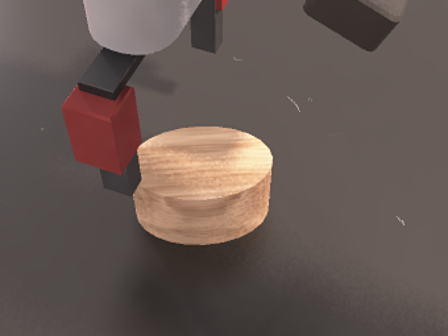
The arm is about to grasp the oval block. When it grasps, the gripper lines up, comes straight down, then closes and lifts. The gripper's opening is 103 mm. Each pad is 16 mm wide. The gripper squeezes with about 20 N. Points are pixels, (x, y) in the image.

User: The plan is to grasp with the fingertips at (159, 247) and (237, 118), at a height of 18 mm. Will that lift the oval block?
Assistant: Yes
